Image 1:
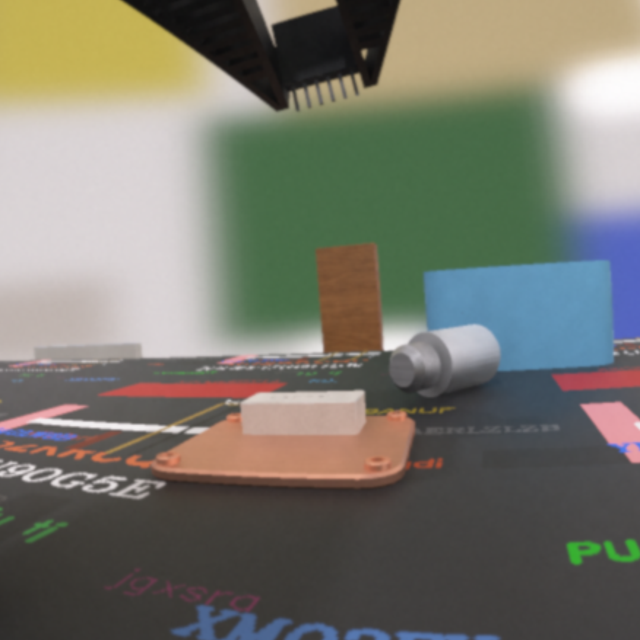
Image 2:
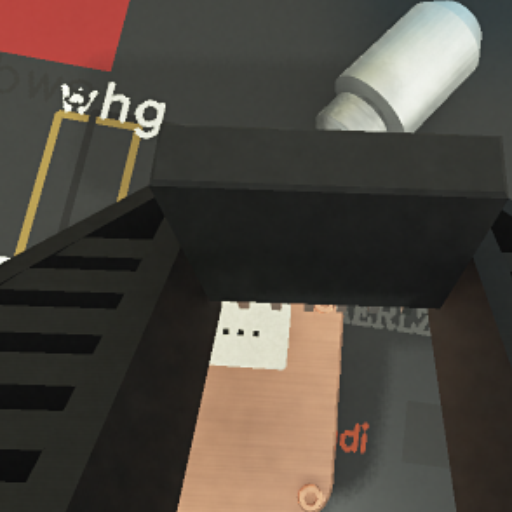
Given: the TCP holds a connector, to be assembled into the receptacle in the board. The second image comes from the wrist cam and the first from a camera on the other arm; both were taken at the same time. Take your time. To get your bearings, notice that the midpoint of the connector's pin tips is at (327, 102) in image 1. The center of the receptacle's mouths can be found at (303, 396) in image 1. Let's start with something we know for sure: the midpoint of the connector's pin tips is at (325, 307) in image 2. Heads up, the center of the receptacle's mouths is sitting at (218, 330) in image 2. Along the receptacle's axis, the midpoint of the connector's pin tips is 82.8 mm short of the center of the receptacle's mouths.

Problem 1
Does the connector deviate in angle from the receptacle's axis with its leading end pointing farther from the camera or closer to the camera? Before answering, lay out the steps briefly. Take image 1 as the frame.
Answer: If it were straight, the connector would be seen about 110° from end-on
It's seen about 121° from end-on
Its top leans 121 - 110 = 11° farther from the camera, so its leading end points closer to the camera
Answer: Closer
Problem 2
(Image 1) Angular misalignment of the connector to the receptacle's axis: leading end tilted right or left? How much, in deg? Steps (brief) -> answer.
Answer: Leading end at (327, 102)
30 mm back along its center line: (308, 24)
If it were straight, that would be at (316, 12)
The difference has a component of 8.9 px left
At about 3.32 px/mm, that's 8.9 / 3.32 = 2.7 mm
Its top leans asin(2.7 / 30) = 5° that way, so its leading end points right
Answer: 5 degrees right
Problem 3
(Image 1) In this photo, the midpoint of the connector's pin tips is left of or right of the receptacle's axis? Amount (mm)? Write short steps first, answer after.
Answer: Leading end at (327, 102), receptacle at (303, 396)
Gap along the axis ≈ 82.8 mm
Pushed straight in, it lands at (352, 396)
Its miss has a component of 48.8 px right
Scale that way ≈ 3.58 px/mm
Offset = 48.8 / 3.58 = 13.6 mm
Answer: 13.6 mm right
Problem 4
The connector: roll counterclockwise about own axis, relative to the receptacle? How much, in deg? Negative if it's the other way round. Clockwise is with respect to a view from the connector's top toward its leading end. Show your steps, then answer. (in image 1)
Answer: Across its leading end, its midline runs from (296, 110) to (359, 94)
Matched to the receptacle, that would run from (296, 111) to (359, 93)
So it's rolled about 1° counterclockwise
Answer: 1
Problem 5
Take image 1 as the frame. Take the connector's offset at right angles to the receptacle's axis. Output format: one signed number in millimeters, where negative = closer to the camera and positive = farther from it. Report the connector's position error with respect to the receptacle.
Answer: -4.0
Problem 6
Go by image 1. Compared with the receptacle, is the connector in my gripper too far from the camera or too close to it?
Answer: It's too close to the camera.
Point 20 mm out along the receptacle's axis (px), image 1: (298, 326)
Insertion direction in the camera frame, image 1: [0.08, 1.00, 0.04]
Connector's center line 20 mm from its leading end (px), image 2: (327, 236)
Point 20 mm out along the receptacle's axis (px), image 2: (215, 325)
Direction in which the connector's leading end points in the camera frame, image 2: [-0.03, 0.45, 0.89]
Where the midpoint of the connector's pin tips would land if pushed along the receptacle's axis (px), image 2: (278, 339)
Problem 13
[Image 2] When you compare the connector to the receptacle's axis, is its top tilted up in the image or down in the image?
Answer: Up
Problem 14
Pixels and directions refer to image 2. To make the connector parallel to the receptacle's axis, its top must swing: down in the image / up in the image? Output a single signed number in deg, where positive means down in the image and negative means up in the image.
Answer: 11
